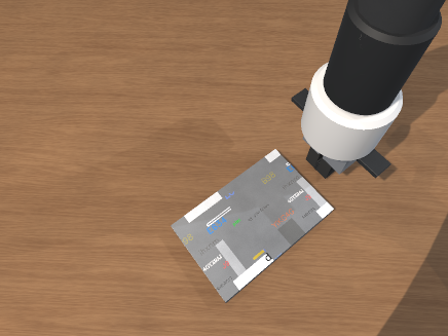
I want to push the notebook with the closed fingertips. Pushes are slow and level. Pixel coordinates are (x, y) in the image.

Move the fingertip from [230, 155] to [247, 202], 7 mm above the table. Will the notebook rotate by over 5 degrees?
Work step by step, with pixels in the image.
In the image, it goes mostly down.
The center of mass is at [252, 218].
The push's line passes through the center of mass.
Pushing down, through the center of mass, slides it with almost no turn.
Answer: No.
